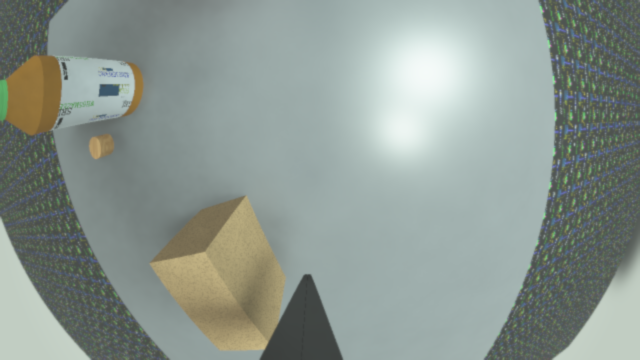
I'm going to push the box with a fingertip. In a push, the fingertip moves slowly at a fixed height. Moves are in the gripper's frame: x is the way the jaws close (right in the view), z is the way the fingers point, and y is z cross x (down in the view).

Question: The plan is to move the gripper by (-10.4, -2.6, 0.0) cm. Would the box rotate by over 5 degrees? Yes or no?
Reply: Yes

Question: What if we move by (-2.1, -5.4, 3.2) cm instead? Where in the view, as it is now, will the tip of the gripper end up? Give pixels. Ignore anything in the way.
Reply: (280, 194)

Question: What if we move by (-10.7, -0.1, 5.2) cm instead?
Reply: (204, 236)

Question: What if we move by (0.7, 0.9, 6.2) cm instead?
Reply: (317, 243)

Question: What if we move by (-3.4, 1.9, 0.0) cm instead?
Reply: (266, 293)

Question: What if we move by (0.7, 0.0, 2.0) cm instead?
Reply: (317, 261)

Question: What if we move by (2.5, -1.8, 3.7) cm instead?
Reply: (339, 231)

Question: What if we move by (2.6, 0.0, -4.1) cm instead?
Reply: (348, 318)

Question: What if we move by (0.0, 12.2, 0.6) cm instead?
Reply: (313, 352)
